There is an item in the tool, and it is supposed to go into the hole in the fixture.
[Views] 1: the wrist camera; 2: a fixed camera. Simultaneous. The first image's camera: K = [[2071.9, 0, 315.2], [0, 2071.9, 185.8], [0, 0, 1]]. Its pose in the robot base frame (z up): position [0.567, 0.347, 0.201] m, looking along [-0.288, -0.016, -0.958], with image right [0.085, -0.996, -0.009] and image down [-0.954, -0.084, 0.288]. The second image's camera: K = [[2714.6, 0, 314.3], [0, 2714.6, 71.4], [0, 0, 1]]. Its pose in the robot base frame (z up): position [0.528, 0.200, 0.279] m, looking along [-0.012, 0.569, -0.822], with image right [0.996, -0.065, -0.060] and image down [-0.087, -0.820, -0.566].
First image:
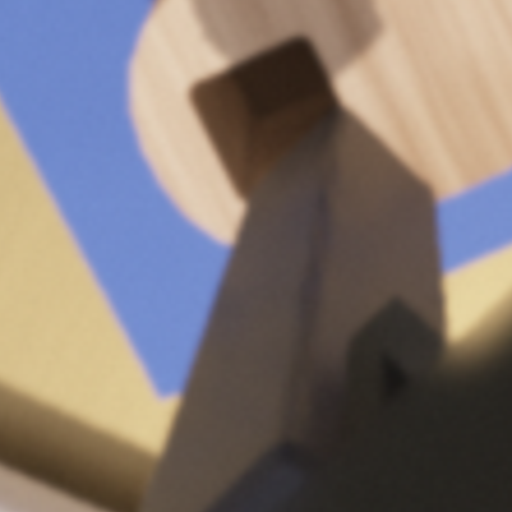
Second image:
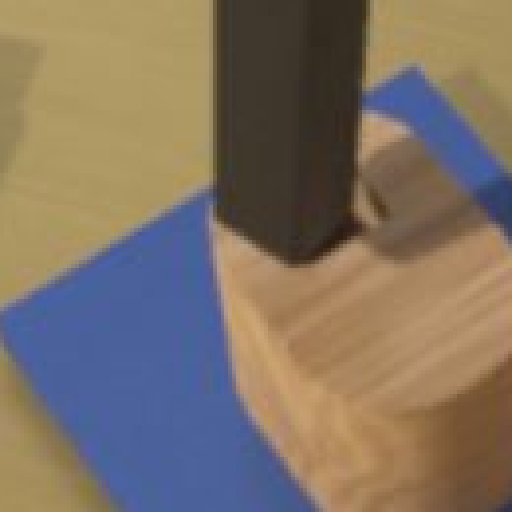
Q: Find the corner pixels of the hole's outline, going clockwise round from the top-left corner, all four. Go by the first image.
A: (180, 88), (307, 29), (366, 152), (242, 208)
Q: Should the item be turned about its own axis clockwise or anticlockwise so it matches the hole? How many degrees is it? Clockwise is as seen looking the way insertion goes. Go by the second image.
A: clockwise, 20°
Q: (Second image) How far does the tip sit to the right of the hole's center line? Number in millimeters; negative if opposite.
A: -3
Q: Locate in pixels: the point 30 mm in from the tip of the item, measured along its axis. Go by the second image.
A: (291, 27)
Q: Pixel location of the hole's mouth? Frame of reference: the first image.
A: (274, 120)
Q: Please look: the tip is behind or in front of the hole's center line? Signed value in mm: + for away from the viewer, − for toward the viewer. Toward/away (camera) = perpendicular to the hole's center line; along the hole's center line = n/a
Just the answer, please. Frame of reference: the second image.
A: -6
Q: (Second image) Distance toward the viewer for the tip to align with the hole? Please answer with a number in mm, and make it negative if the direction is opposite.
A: -6
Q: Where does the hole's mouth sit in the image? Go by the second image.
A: (317, 205)
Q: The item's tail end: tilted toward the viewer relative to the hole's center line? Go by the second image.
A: no
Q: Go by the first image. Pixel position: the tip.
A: (342, 196)
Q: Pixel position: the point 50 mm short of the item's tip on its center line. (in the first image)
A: (319, 383)
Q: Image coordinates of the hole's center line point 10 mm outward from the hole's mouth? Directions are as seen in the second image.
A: (311, 153)
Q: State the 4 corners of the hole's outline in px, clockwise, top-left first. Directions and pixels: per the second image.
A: (242, 195), (331, 141), (393, 215), (302, 270)
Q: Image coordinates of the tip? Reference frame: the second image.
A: (284, 211)
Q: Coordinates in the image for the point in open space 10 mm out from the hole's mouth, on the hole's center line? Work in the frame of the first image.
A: (270, 154)
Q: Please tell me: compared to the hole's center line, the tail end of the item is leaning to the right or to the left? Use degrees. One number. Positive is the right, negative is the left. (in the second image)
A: 5
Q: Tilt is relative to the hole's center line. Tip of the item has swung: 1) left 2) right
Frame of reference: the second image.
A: 1
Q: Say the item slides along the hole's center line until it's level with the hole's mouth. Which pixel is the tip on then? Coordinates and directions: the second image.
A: (289, 256)
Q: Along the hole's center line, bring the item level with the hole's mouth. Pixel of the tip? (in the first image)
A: (342, 164)
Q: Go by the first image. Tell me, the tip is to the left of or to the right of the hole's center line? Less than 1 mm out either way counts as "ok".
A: right
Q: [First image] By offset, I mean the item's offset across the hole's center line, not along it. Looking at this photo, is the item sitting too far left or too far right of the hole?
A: It's sitting too far right.
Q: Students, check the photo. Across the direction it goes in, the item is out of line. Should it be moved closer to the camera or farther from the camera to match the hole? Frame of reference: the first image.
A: Closer
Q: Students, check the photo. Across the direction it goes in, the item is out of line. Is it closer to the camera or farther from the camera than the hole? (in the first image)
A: Farther
